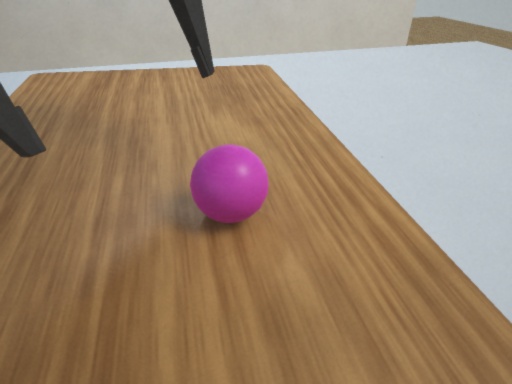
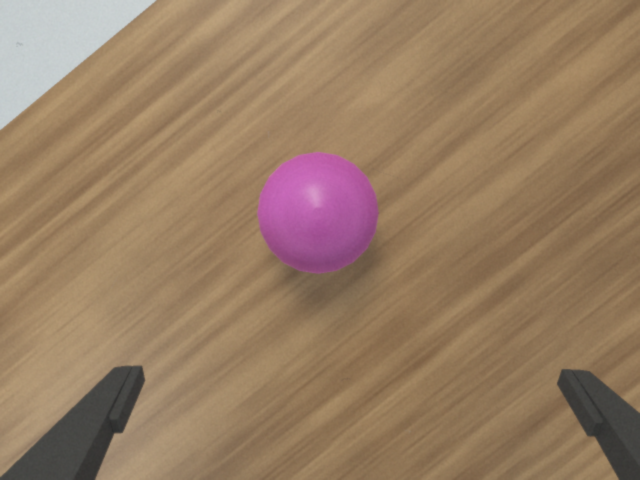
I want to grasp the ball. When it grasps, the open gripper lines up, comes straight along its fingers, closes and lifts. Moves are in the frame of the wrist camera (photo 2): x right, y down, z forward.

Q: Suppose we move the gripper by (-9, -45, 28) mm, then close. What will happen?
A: It's held firmly, and lifts cleanly.

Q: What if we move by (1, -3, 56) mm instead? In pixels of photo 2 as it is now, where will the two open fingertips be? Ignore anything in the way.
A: (200, 324) and (488, 326)

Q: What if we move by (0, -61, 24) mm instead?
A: (172, 154) and (520, 158)

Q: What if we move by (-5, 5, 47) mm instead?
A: (177, 351) and (480, 354)

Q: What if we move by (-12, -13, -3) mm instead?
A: (93, 323) and (517, 327)

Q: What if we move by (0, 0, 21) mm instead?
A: (169, 353) and (524, 356)

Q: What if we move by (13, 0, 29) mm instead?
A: (217, 347) and (553, 350)

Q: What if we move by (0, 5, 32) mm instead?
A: (179, 360) and (510, 363)
